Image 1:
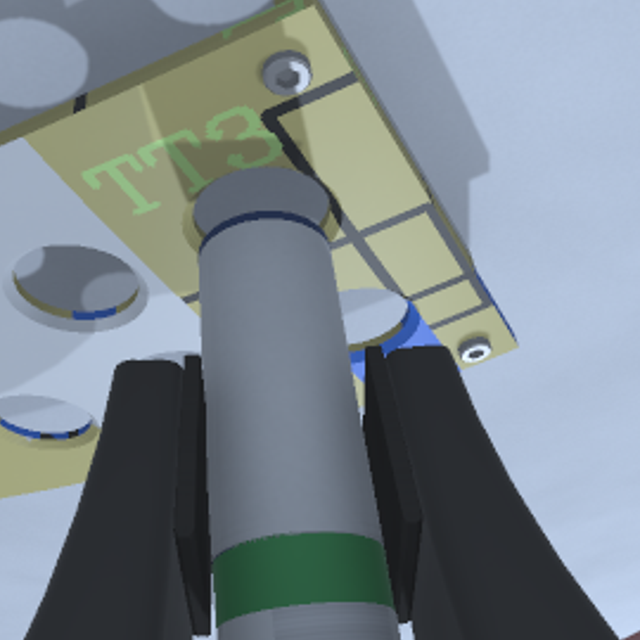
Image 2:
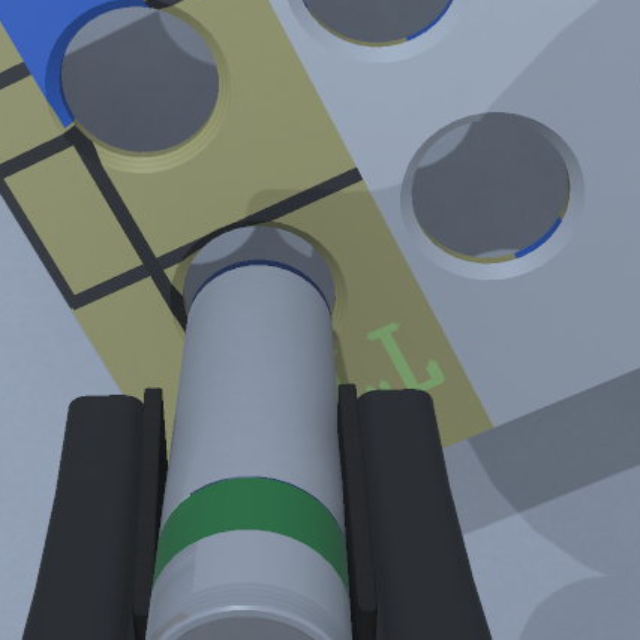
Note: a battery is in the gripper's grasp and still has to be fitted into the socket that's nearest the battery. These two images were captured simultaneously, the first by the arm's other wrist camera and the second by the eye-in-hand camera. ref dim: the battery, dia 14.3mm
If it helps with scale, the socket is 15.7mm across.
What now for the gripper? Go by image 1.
It's lined up and straight, so push it straight in.
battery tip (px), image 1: x=264, y=251
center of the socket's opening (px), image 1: x=262, y=222
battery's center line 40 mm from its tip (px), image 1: x=304, y=605
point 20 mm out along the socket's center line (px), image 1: x=279, y=372
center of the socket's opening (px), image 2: x=258, y=301
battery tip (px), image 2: x=259, y=322
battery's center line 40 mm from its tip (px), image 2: x=250, y=595
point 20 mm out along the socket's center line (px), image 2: x=253, y=408
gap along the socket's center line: 4.3 mm
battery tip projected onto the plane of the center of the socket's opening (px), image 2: x=260, y=301
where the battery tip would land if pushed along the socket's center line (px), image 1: x=260, y=222
